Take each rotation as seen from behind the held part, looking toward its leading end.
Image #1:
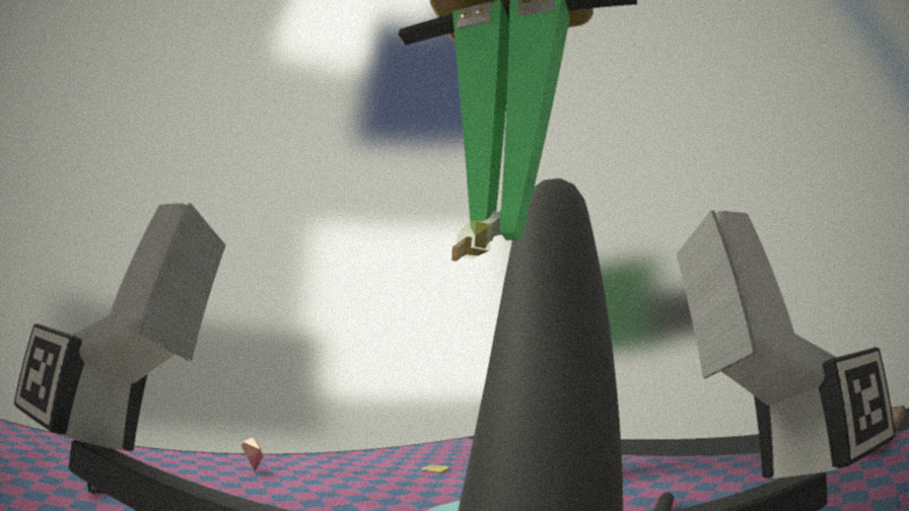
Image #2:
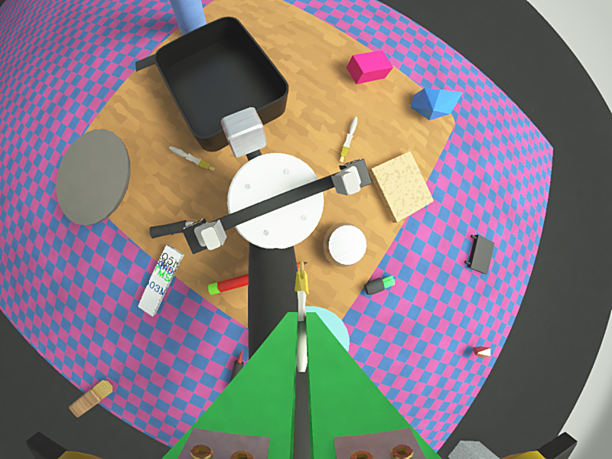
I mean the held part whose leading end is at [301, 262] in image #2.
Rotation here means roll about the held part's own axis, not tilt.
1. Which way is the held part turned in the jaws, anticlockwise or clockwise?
anticlockwise
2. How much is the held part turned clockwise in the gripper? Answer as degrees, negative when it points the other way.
-12
